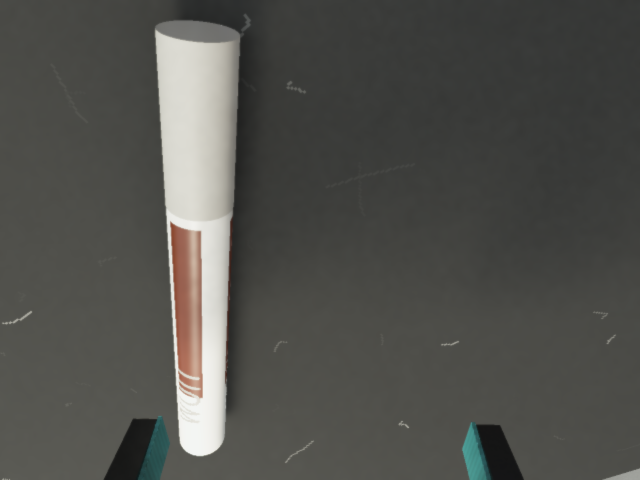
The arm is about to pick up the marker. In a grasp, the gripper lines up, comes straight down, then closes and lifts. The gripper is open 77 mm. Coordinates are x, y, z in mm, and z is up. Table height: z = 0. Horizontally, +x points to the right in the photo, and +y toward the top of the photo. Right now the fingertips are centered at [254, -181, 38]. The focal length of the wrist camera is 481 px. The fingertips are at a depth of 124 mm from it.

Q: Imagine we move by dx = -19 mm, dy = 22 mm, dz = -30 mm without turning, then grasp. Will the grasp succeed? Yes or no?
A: Yes

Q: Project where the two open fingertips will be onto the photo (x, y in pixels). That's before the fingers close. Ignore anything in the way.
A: [114, 288] and [388, 293]

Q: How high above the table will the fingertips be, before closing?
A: 8 mm
